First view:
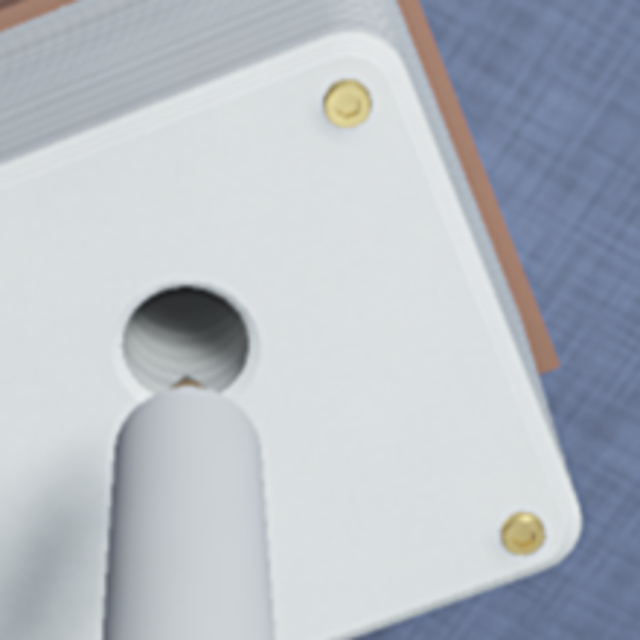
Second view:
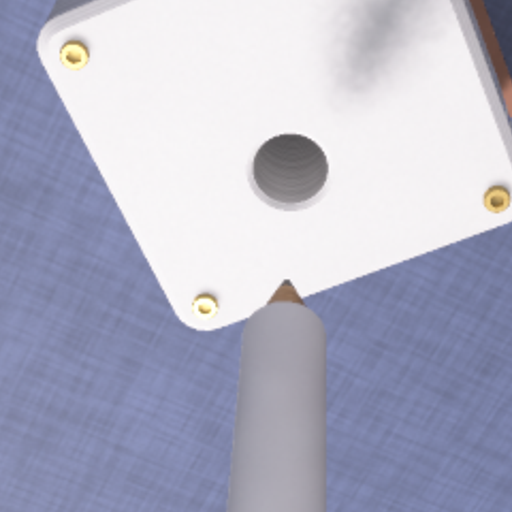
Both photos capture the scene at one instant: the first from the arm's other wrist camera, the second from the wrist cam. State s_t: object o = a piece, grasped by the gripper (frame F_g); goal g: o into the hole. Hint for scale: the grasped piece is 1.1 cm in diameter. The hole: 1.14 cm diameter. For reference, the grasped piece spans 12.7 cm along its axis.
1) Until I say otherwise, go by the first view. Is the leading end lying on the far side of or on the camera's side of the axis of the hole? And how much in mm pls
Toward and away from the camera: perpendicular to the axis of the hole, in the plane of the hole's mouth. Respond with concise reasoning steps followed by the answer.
The first view: leading end at (187, 381), hole at (185, 349)
The second view: leading end at (286, 282), hole at (290, 171)
Let g be the gap along the axis, d the offset away from the first view's camera, and s the offset to the right in the first view
s ≈ 0.1 mm
In the first view it looks 2.6 mm out along the axis: 0.4 g + 0.91 d = 2.6
In the second view it looks 15.3 mm out along the axis: 0.4 g - 0.92 d + 0.04 s = 15.3
Solving: g = 22.3 mm, d = -6.9 mm
So: Camera's side, 6.9 mm
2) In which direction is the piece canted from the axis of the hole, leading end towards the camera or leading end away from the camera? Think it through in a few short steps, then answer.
Leading end at (187, 381)
30 mm back along its center line: (187, 551)
If it were straight, that would be at (186, 566)
The difference has a component of 15.1 px towards the camera
At about 13.01 px/mm, that's 15.1 / 13.01 = 1.2 mm
Its back end leans asin(1.2 / 30) = 2° that way, so its leading end points away from the camera
So: Away
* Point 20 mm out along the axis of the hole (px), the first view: (185, 449)
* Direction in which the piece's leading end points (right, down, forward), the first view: [-0.01, -0.37, 0.93]
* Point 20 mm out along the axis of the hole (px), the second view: (287, 229)
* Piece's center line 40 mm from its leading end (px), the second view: (279, 457)
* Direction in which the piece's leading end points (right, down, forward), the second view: [0.00, -0.54, 0.84]
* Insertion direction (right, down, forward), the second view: [0.00, -0.51, 0.86]
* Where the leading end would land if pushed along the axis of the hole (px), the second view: (289, 213)
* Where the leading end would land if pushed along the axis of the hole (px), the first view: (187, 275)
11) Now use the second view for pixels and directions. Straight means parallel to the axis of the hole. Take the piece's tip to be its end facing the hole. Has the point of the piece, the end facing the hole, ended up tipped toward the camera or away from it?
Toward the camera
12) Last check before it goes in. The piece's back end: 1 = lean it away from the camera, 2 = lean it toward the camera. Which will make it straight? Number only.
2
